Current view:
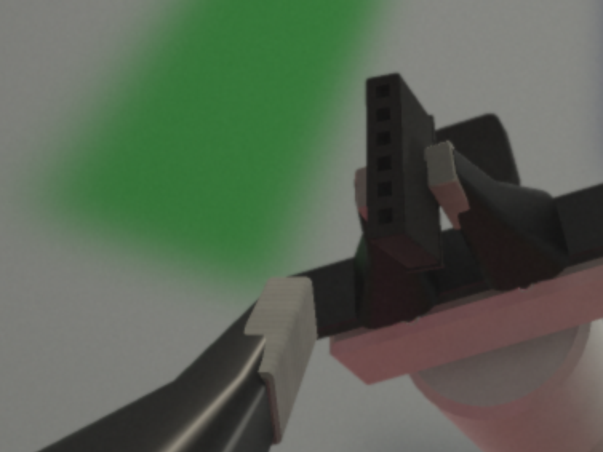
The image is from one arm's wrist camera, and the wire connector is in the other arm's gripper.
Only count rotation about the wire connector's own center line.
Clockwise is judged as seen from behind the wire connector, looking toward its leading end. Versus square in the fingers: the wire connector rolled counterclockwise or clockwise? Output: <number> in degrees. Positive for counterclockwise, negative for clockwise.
7
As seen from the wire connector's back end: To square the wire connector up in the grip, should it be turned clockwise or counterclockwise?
clockwise
